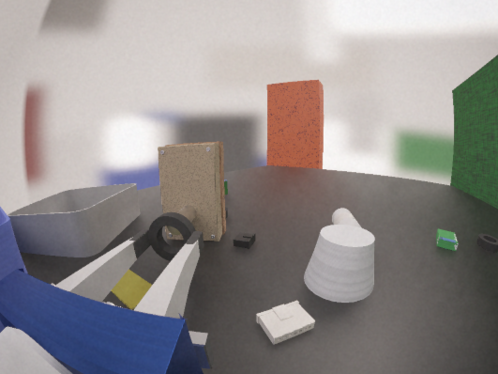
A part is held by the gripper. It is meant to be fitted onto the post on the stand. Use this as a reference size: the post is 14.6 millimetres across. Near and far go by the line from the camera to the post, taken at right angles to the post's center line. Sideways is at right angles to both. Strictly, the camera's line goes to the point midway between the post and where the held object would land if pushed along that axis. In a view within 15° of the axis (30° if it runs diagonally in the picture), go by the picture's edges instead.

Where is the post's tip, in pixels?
(175,226)
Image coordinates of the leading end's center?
(174,234)
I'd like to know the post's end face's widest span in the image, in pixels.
19
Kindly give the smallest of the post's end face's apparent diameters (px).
16
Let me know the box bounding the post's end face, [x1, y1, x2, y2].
[166, 217, 183, 235]
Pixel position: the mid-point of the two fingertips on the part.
(171,238)
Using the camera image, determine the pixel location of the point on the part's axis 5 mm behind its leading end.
(172,237)
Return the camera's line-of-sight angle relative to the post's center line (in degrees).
31
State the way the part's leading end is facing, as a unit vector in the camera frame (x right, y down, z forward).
[0.01, -0.27, 0.96]
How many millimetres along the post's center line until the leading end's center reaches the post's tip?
3.1 mm
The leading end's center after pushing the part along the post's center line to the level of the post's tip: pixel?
(176,233)
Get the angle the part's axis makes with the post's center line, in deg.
0
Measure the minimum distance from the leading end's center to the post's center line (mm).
5.7
